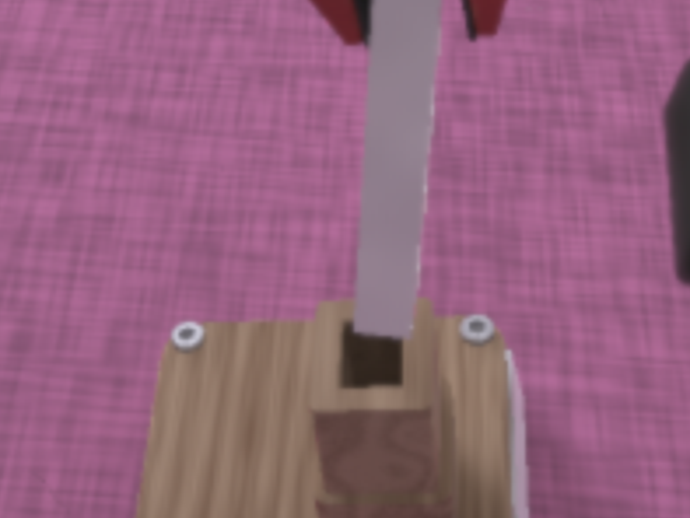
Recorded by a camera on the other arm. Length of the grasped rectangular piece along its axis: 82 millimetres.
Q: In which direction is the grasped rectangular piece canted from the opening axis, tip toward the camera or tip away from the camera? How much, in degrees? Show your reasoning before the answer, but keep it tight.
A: Tip at [386, 307]
50 mm back along its center line: [404, 55]
If it were straight, that would be at [357, 72]
The difference has a component of 13.6 px away from the camera
At about 4.63 px/mm, that's 13.6 / 4.63 = 2.9 mm
Its rear end leans asin(2.9 / 50) = 3° that way, so its tip points toward the camera
Answer: 3° toward

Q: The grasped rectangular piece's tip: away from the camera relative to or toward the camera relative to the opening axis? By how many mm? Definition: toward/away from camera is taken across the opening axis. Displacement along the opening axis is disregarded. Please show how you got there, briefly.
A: Tip at [386, 307], opening at [372, 352]
Gap along the axis ≈ 11.3 mm
Pushed straight in, it lands at [391, 352]
Its miss has a component of 2.1 px toward the camera
Scale that way ≈ 4.73 px/mm
Offset = 2.1 / 4.73 = 0.4 mm
Answer: 0.4 mm toward
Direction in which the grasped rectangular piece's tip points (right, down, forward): [-0.02, 0.78, 0.62]
